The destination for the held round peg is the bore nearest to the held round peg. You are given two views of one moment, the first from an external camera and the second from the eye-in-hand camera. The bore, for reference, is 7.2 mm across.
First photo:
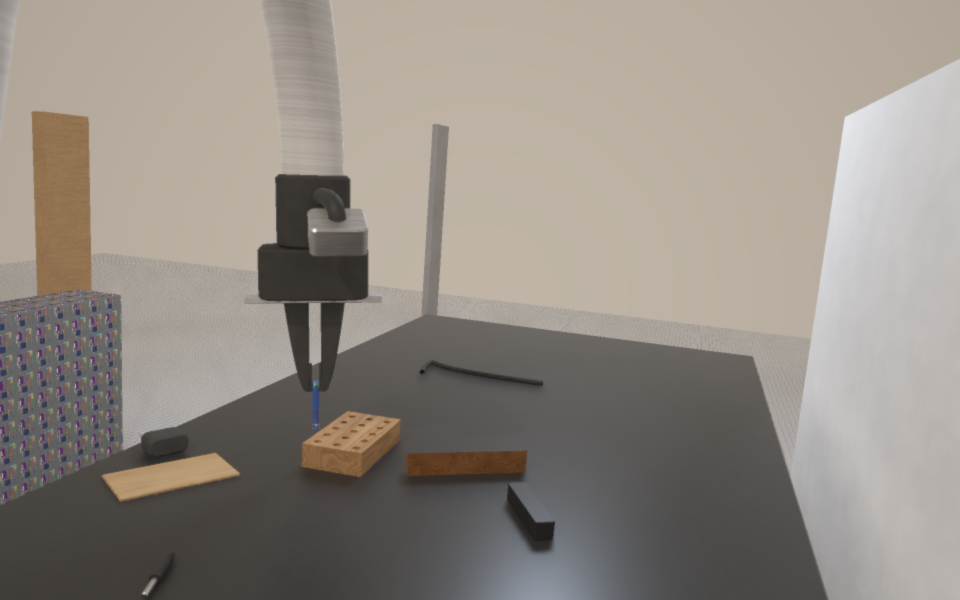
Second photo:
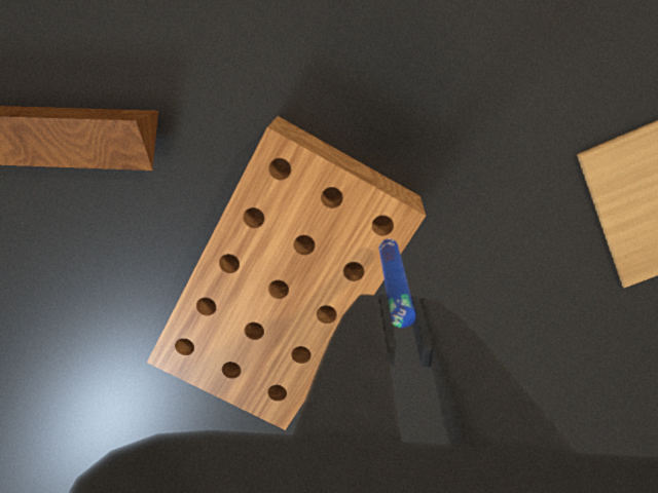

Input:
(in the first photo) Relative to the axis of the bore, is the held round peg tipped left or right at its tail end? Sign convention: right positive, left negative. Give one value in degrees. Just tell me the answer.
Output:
-3
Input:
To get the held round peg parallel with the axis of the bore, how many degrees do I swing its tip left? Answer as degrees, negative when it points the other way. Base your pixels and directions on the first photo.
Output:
3
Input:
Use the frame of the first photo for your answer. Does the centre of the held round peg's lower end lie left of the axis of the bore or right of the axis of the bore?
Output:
left
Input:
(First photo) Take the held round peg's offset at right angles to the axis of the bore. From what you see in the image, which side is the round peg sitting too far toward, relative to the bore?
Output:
The left
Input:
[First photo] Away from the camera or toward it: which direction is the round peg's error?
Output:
Away from the camera.
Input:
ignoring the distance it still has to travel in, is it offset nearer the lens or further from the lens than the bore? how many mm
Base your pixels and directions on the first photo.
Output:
further from the lens, 3.1 mm
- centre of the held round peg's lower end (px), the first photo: [316, 428]
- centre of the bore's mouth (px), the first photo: [317, 441]
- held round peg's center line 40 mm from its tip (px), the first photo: [315, 385]
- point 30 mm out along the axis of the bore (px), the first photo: [318, 409]
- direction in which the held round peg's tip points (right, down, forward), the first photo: [-0.03, 0.98, 0.17]
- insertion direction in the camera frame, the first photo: [-0.07, 0.98, 0.17]
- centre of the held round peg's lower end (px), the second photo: [388, 247]
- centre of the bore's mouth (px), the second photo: [382, 225]
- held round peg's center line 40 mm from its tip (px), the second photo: [401, 307]
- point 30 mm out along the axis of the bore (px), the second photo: [385, 261]
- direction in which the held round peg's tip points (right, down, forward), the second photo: [0.02, -0.37, 0.93]
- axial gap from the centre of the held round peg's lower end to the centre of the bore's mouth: 11.4 mm
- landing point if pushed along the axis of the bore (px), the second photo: [387, 235]
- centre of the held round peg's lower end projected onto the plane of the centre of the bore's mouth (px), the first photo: [315, 440]
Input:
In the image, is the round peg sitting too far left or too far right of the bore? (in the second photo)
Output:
Right
